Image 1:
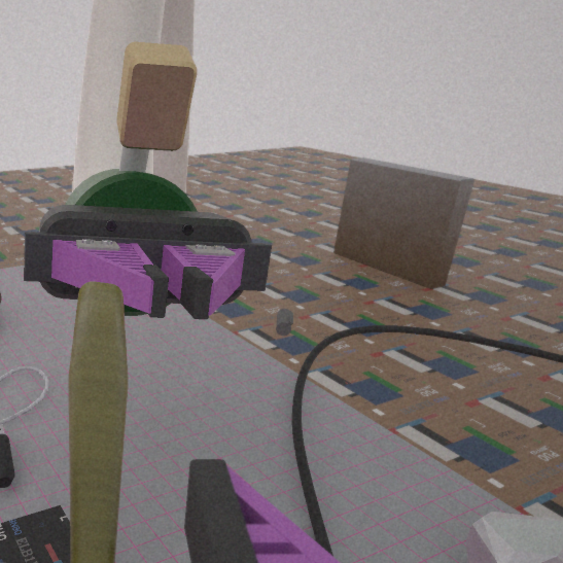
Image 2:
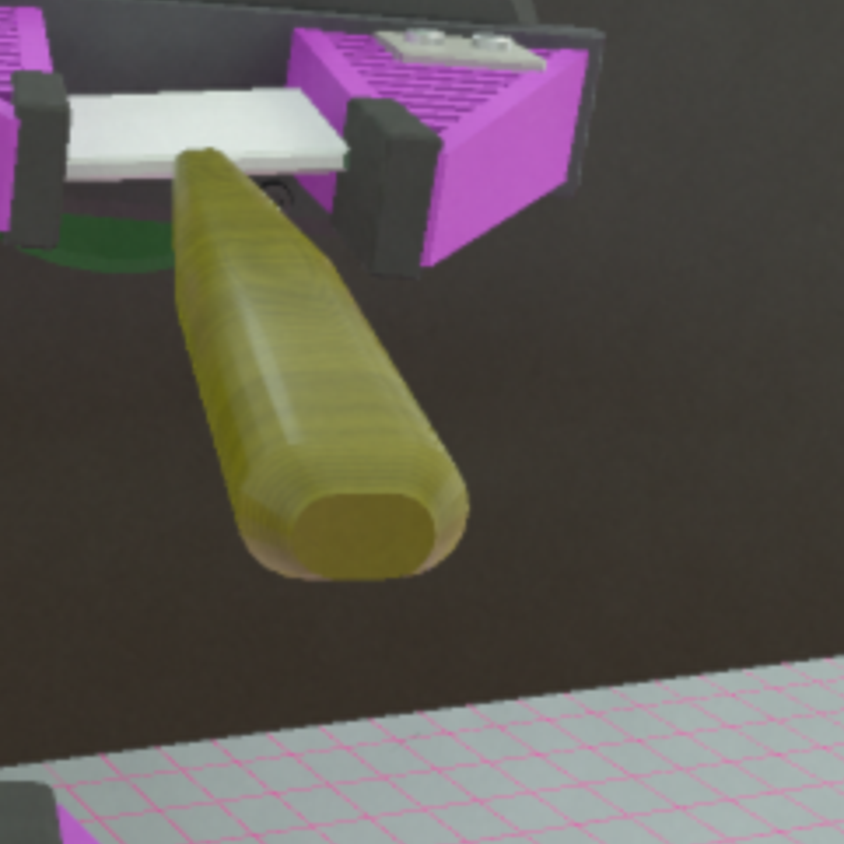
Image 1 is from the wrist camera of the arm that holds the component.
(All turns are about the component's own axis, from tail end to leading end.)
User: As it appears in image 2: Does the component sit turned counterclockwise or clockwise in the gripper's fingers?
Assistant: Counterclockwise
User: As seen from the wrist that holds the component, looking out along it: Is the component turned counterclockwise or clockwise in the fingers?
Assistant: Clockwise
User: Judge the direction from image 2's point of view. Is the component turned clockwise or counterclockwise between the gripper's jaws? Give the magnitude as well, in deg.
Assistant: 7.0 degrees counterclockwise
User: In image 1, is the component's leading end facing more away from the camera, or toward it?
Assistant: Away
